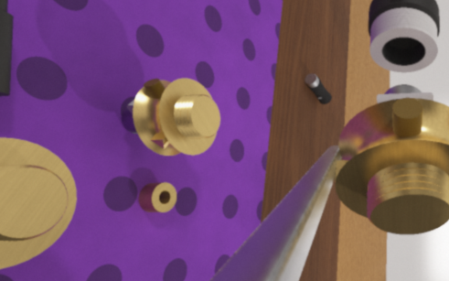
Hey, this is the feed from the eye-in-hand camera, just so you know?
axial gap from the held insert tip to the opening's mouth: 27.8 mm
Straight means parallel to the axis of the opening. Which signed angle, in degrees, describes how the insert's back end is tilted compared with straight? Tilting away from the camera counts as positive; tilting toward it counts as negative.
-16°
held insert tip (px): [403, 100]
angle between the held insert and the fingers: 26°
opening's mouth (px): [403, 52]
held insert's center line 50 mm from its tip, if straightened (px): [402, 215]
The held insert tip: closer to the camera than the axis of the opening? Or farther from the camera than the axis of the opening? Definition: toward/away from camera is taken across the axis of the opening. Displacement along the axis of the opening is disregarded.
closer
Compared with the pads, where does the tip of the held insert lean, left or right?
left
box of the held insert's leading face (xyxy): [382, 84, 423, 115]
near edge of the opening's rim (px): [403, 37]
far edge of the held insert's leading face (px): [403, 115]
